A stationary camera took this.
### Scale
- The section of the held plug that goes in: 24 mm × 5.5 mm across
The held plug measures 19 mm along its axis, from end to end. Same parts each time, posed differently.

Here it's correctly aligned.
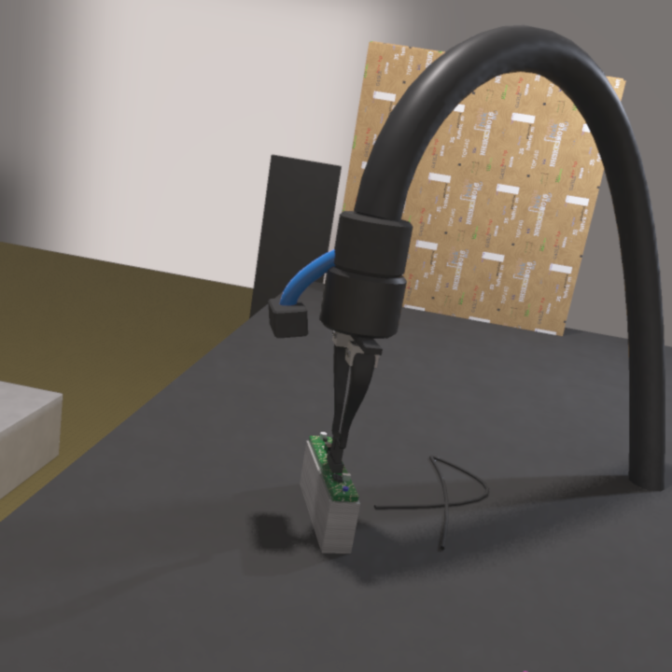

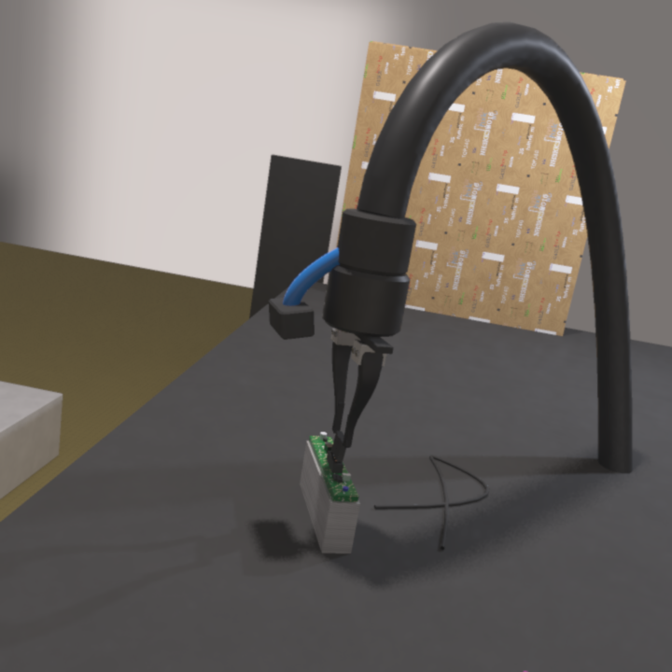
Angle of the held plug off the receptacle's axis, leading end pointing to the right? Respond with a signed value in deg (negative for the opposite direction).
-6
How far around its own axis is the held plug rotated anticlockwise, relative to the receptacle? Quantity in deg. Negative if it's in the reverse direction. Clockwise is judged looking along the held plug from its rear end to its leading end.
0
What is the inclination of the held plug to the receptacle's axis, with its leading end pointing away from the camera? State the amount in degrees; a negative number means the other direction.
-2
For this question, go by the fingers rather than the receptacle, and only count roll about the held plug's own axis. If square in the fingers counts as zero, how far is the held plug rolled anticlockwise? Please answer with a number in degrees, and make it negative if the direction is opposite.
-6
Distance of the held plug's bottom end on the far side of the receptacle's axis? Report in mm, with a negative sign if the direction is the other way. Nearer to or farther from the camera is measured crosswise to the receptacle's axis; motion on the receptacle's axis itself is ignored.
-2.7
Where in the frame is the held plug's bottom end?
(336, 456)
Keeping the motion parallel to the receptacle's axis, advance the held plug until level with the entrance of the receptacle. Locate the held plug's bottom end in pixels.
(336, 458)

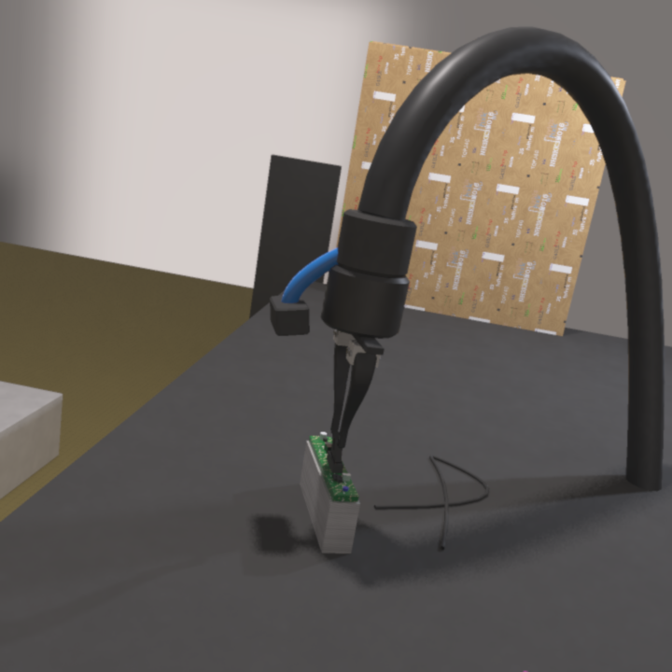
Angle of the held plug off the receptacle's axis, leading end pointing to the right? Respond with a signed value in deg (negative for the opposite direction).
4
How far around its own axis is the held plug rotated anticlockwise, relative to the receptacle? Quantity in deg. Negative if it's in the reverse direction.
-3
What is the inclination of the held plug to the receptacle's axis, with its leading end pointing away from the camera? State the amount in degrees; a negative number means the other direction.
0
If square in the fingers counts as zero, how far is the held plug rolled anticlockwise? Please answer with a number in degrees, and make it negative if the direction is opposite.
-3
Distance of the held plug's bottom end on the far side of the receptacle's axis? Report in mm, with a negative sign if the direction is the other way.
-2.2
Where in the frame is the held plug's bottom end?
(336, 456)
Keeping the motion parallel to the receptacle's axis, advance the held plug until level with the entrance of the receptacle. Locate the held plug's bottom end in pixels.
(335, 458)

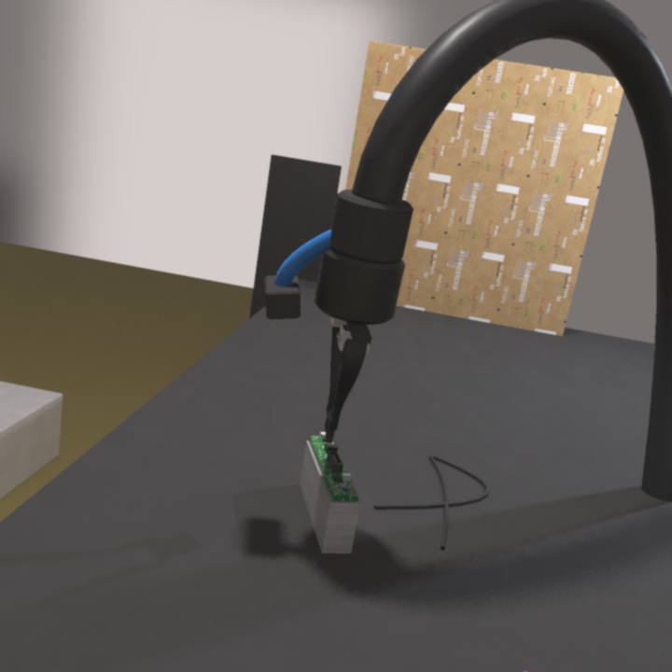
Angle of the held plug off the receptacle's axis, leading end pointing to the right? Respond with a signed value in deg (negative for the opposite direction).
-4
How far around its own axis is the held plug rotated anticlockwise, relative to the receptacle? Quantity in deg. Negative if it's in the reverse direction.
-4
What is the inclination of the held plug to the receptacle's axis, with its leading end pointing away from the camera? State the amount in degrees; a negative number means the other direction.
19
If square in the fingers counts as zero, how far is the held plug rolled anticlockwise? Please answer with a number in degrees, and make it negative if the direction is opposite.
0
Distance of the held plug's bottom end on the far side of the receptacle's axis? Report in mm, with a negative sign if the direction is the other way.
6.4
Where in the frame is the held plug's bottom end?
(328, 434)
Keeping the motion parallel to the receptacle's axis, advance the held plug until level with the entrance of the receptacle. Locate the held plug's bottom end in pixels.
(324, 452)

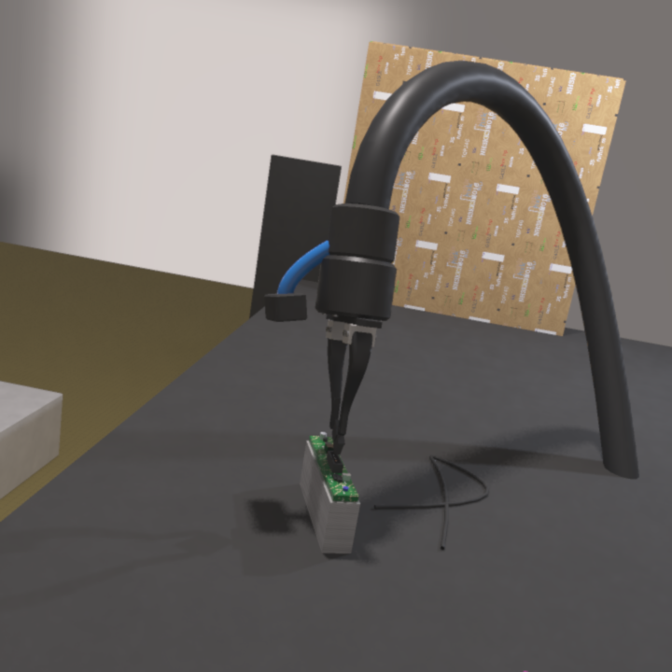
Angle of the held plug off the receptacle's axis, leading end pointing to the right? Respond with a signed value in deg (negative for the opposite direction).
-6
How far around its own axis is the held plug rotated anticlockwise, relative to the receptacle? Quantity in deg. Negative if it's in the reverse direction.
1
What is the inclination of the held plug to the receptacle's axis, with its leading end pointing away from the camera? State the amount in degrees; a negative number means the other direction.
32
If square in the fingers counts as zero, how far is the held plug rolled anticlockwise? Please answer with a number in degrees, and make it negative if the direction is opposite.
-7
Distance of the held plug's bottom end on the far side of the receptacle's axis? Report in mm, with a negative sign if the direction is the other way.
9.0
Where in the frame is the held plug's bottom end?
(335, 443)
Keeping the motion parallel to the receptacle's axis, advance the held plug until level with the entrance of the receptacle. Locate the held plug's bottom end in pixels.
(334, 453)

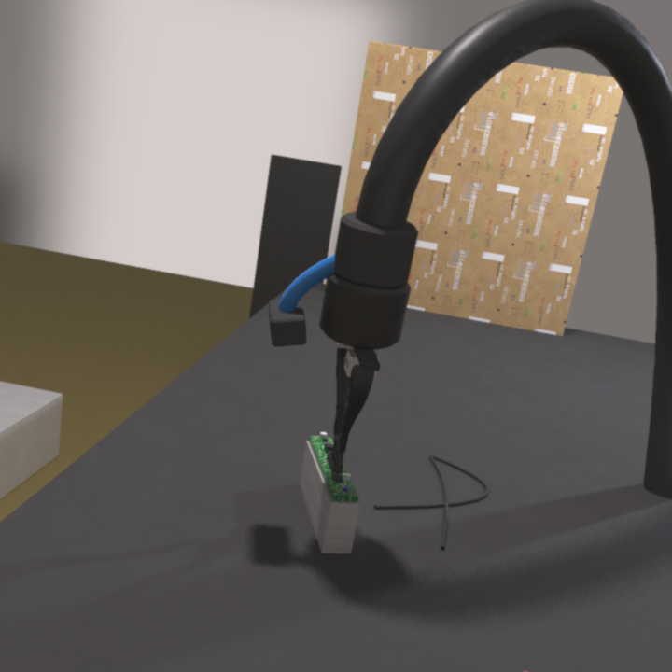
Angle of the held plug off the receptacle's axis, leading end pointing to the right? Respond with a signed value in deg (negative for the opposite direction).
3
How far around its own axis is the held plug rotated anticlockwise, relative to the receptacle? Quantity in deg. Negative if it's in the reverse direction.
-2
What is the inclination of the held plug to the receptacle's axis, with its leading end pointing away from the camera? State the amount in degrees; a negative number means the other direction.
-2
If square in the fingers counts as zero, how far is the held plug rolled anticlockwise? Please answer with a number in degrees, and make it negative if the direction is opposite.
0
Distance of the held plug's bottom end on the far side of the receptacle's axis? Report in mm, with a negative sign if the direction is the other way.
-6.4
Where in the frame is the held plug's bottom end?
(337, 459)
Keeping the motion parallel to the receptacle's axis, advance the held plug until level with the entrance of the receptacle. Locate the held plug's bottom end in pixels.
(337, 460)

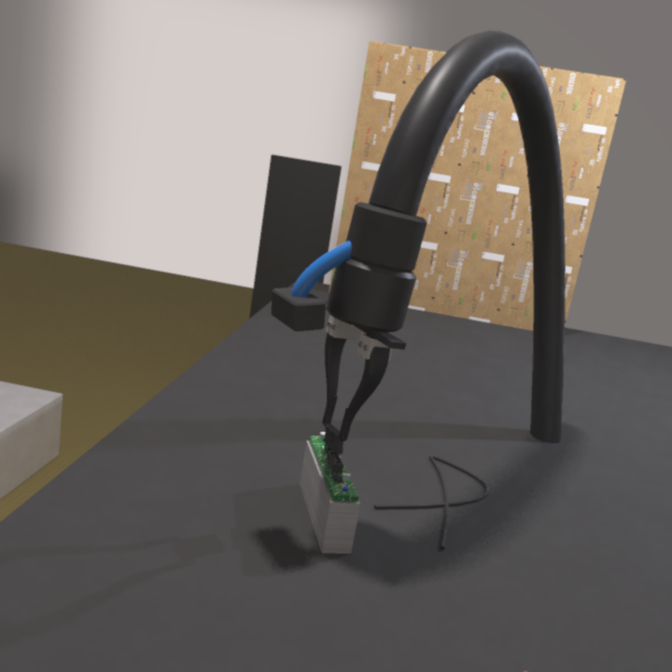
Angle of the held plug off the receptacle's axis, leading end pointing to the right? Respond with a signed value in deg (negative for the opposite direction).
8
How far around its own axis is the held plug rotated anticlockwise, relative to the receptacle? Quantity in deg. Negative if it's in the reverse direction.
17
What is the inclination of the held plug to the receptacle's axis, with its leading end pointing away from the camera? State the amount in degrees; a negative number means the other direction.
5
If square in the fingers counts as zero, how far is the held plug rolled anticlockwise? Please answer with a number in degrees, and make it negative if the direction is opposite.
0
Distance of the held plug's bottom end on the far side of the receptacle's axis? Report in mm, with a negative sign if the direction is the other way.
-0.6
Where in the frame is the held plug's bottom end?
(333, 448)
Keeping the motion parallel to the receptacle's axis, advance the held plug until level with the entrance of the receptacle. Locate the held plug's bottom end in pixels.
(332, 457)

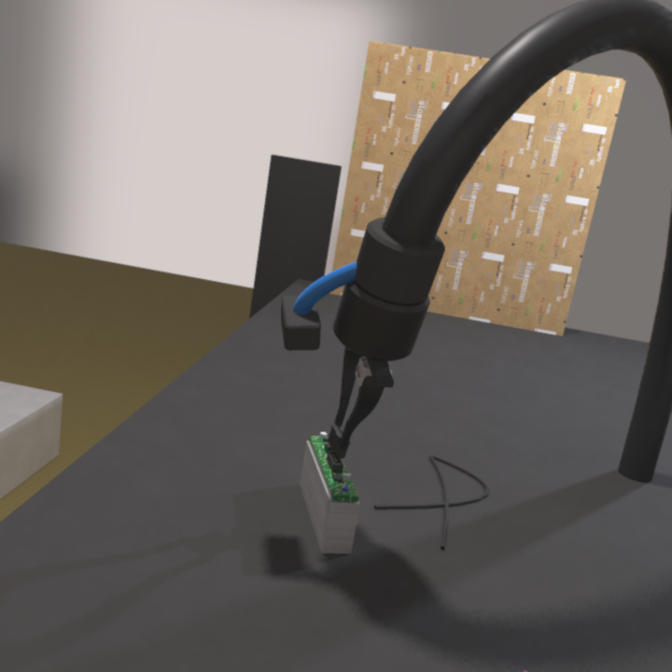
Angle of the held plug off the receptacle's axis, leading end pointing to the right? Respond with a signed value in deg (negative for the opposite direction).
-7
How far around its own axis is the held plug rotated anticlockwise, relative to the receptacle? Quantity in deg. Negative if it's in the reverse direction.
21
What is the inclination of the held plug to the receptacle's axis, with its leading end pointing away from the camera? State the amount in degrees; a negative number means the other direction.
16
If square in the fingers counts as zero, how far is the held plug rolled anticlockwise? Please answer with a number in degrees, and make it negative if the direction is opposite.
21
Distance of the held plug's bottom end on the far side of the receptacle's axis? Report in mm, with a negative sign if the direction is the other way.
4.9
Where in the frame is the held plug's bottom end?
(335, 449)
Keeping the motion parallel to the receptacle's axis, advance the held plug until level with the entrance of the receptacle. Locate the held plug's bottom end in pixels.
(334, 455)
